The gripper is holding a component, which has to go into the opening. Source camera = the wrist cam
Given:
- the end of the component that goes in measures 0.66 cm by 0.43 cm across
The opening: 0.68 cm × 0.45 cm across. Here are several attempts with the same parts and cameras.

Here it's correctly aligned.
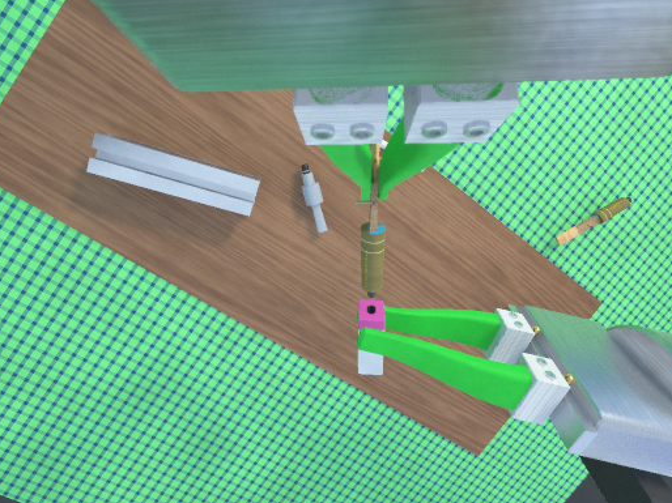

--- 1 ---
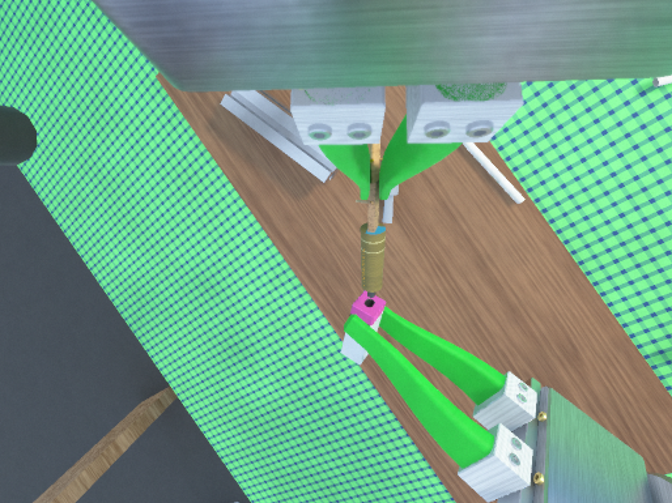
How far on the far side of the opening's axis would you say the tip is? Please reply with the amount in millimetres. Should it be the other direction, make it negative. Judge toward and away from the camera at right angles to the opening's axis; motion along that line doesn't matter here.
-6.1

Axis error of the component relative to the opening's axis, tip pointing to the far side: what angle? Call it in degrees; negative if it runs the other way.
-2

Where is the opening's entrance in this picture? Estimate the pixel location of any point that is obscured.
(369, 302)

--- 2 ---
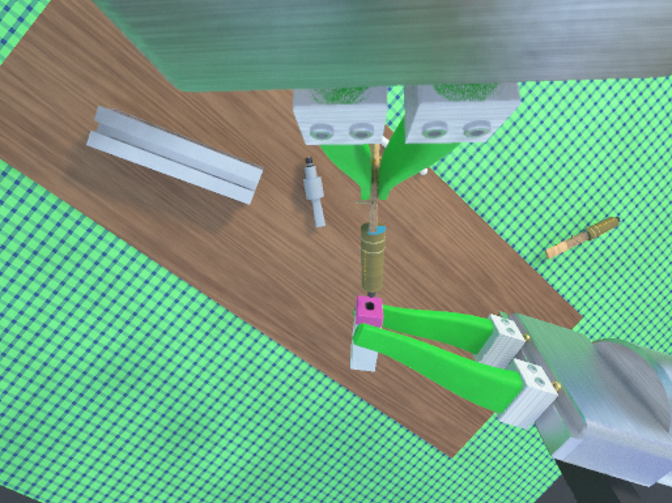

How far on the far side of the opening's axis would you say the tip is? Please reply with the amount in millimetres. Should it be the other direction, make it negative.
-1.4

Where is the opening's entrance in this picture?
(369, 305)

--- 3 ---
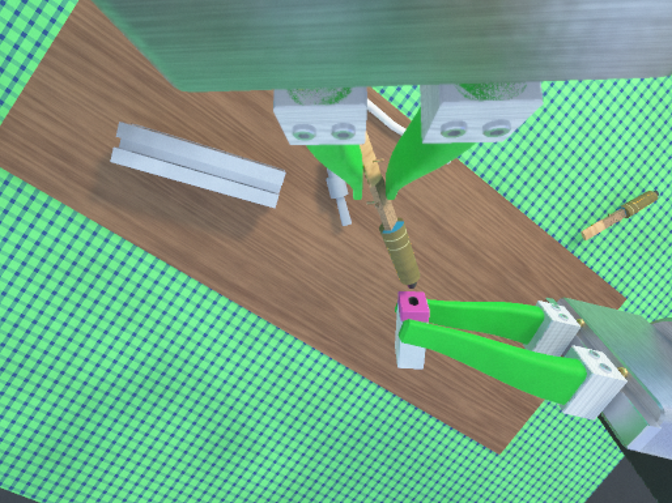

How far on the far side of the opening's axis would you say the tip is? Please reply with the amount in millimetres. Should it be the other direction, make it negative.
5.9

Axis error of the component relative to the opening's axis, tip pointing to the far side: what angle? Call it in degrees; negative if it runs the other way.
9

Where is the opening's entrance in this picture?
(413, 300)

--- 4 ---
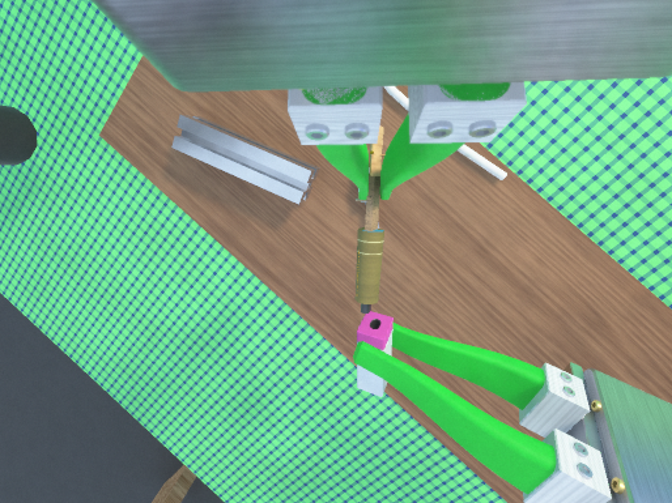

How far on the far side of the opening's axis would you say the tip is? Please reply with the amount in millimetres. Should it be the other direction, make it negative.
-3.1

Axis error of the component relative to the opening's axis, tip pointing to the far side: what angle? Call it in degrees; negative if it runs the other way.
-19

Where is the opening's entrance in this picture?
(375, 324)
